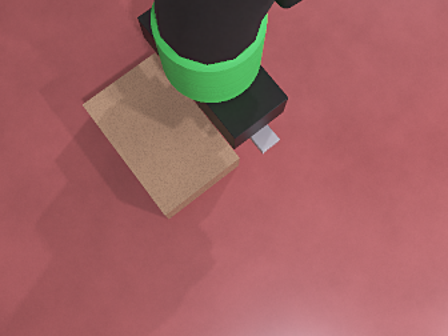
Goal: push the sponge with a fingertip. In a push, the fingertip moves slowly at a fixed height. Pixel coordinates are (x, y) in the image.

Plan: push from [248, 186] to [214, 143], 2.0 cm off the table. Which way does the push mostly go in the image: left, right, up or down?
up

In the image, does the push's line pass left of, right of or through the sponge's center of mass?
Right of it

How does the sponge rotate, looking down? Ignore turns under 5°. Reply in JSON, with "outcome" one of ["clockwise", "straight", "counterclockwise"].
{"outcome": "counterclockwise"}
